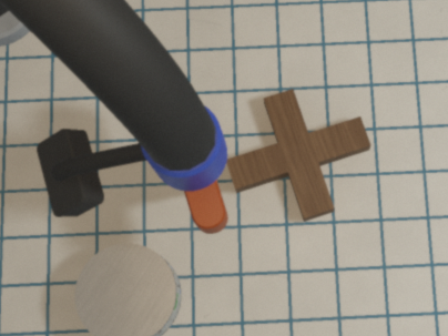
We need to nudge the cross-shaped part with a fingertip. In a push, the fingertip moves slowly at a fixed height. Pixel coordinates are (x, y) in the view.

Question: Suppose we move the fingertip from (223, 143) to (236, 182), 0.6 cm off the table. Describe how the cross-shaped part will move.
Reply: It slides, and turns counterclockwise by about 20° (seen from above).
